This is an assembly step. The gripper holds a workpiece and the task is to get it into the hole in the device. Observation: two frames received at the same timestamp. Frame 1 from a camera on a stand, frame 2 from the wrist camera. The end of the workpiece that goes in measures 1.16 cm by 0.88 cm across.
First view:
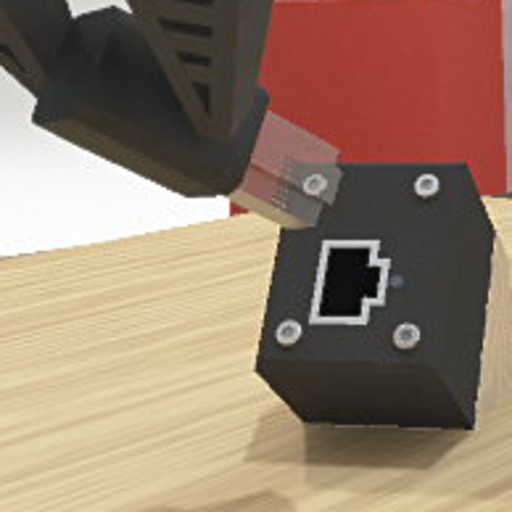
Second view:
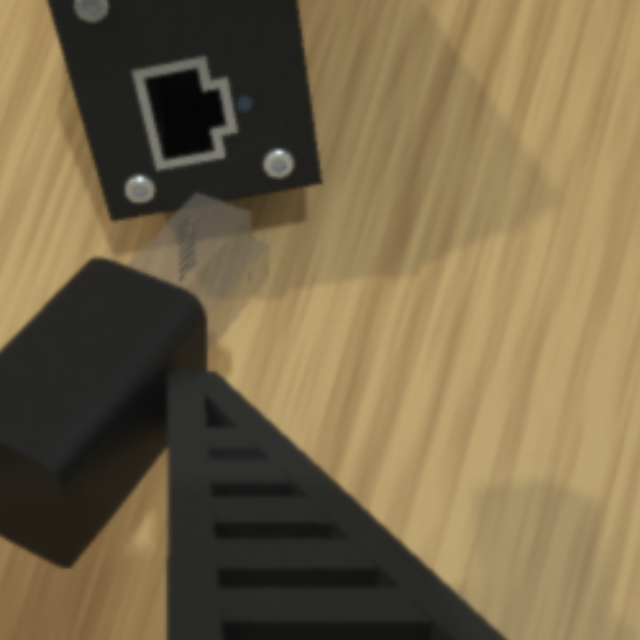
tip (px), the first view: [314, 189]
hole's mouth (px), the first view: [344, 281]
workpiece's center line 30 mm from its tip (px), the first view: [134, 96]
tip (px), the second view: [224, 244]
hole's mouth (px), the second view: [180, 115]
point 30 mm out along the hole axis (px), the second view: [181, 242]
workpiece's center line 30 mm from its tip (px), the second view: [63, 427]
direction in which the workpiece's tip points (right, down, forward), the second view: [0.51, -0.64, 0.57]
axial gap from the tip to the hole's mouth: 31.7 mm
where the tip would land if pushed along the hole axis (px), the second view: [215, 108]
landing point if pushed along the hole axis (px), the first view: [373, 281]
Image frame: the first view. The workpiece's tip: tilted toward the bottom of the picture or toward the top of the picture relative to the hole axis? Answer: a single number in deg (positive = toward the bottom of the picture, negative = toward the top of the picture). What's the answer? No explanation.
3
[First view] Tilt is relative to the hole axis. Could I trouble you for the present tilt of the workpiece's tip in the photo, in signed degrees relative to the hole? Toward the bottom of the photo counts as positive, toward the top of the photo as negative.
+3°
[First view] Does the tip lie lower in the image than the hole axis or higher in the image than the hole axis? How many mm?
lower, 0.5 mm
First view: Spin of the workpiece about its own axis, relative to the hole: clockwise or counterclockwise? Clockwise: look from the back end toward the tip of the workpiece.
clockwise
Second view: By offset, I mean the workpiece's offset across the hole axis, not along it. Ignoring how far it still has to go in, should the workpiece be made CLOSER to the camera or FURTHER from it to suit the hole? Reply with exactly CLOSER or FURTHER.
FURTHER
